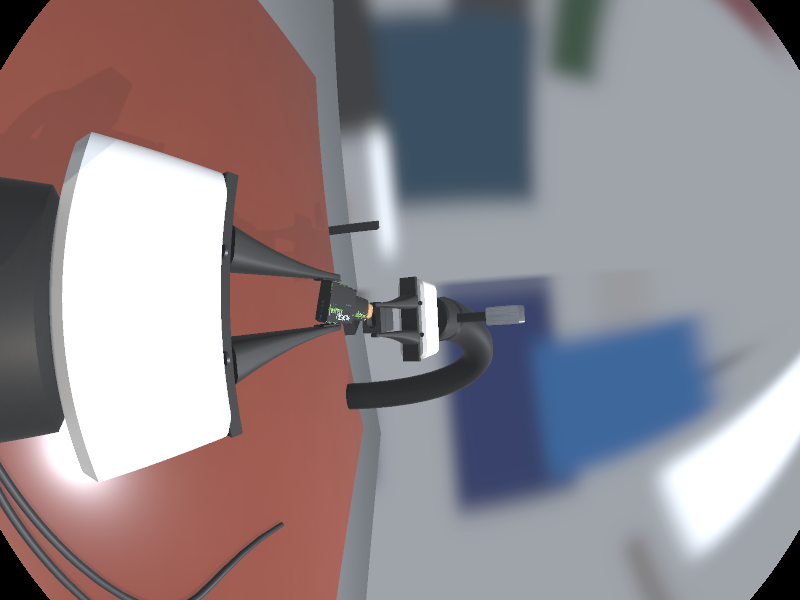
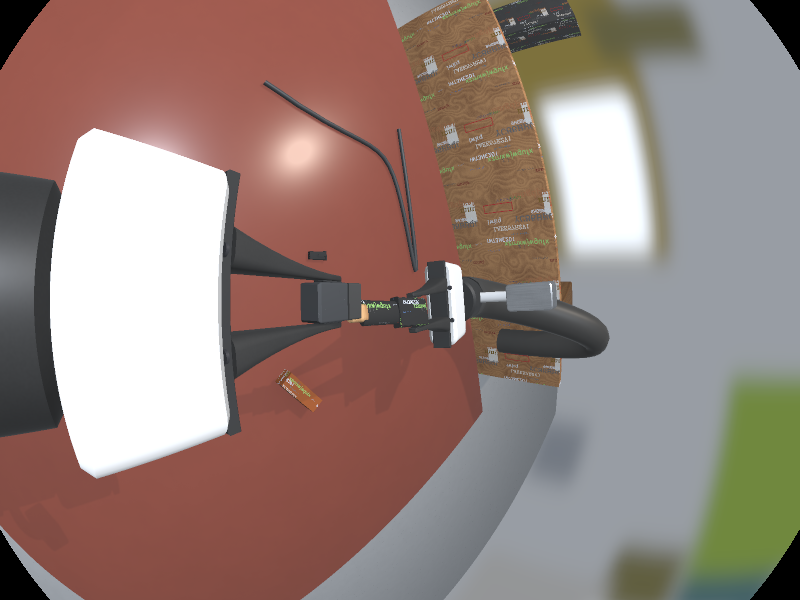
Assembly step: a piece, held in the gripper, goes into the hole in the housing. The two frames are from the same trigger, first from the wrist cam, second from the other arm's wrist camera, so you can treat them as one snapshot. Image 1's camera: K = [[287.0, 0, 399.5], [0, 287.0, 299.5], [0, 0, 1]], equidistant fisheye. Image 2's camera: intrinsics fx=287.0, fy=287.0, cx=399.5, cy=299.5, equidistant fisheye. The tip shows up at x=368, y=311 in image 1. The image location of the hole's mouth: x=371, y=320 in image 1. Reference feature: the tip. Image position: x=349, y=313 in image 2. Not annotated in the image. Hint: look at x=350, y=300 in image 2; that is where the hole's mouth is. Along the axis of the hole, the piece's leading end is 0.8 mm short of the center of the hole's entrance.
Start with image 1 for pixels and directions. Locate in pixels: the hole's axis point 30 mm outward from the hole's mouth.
x=355, y=321

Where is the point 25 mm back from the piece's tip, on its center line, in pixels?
x=358, y=308

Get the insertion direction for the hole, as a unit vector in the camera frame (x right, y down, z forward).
[0.28, 0.04, 0.96]

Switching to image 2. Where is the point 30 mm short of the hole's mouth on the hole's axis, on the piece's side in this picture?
x=378, y=299

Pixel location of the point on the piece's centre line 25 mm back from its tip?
x=376, y=312

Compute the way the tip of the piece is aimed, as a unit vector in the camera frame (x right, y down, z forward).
[-0.59, -0.03, -0.81]

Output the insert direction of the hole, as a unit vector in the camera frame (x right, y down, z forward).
[-0.49, 0.03, -0.87]

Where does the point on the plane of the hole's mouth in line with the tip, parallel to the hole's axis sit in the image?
x=348, y=313

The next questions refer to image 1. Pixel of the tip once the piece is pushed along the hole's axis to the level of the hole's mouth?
x=368, y=311

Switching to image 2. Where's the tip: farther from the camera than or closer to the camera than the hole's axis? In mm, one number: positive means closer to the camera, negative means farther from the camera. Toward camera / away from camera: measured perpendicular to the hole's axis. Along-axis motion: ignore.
-2.4

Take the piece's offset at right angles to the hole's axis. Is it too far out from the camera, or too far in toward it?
Too far out from the camera, 2.4 mm.

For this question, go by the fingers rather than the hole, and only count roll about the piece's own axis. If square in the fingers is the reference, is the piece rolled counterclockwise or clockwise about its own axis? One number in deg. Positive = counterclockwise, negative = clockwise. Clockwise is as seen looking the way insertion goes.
-8

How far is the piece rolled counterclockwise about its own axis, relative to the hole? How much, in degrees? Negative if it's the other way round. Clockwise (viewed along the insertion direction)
-11

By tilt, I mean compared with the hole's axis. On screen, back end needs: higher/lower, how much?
Higher, 3°

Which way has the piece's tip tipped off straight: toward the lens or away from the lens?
Away from the lens, by 7°.

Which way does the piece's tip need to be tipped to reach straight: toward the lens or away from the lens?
Toward the lens, by 7°.

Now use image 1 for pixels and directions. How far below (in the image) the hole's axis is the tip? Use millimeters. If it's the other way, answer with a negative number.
-7.3

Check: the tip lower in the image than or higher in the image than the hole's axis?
higher
